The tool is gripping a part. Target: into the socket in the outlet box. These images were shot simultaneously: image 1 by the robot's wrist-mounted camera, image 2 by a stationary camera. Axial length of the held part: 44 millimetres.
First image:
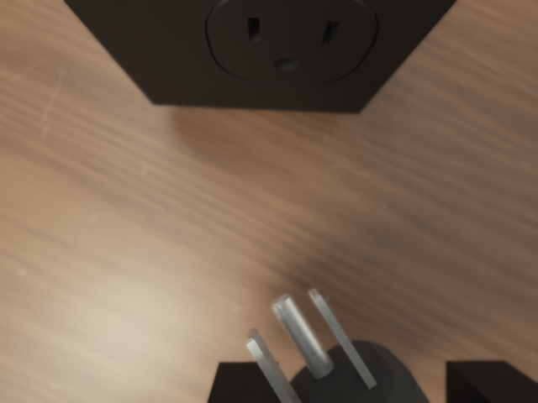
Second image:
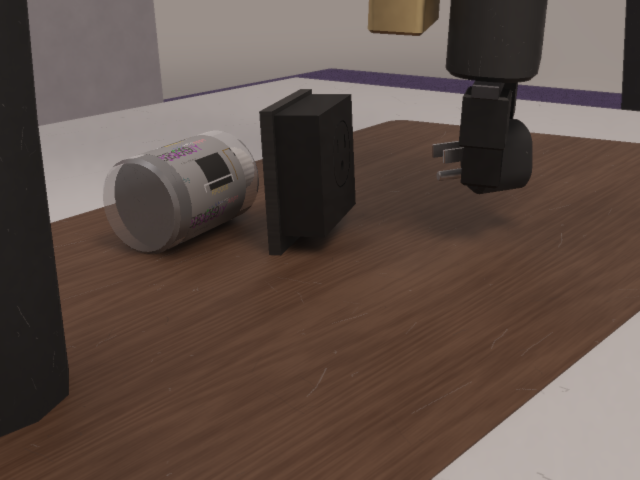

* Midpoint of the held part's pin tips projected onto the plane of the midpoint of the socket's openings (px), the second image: (342, 162)
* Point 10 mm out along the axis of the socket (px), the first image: (287, 101)
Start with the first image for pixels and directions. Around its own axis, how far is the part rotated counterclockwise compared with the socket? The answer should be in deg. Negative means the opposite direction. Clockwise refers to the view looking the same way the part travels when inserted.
1
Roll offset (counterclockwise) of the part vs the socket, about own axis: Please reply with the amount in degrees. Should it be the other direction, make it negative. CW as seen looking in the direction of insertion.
1
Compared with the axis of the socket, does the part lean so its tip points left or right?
Left
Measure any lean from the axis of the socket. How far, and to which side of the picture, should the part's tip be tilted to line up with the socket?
34° to the right
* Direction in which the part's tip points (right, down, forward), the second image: [-0.95, 0.15, -0.27]
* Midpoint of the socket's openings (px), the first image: (289, 49)
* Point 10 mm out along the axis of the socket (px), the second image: (361, 154)
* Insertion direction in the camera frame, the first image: [0.03, -1.00, 0.08]
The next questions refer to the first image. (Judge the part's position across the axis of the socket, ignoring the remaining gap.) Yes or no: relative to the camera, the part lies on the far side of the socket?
Yes
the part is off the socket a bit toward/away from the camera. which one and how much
away, 4.4 mm
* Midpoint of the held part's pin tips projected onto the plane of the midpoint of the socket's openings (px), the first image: (287, 61)
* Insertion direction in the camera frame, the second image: [-0.96, -0.04, 0.29]
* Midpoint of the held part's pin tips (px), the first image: (280, 305)
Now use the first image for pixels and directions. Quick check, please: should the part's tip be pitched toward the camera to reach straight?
No
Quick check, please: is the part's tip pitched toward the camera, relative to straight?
Yes
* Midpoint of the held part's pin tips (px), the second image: (437, 164)
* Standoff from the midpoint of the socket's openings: 47.2 mm
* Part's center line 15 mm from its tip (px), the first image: (324, 377)
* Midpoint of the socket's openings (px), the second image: (341, 153)
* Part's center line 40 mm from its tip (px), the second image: (513, 153)
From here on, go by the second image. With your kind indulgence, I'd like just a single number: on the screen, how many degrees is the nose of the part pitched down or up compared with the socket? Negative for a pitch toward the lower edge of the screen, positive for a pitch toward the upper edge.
-8°
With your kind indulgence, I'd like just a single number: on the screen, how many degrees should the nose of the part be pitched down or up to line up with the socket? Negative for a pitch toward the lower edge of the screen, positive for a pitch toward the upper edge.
+8°
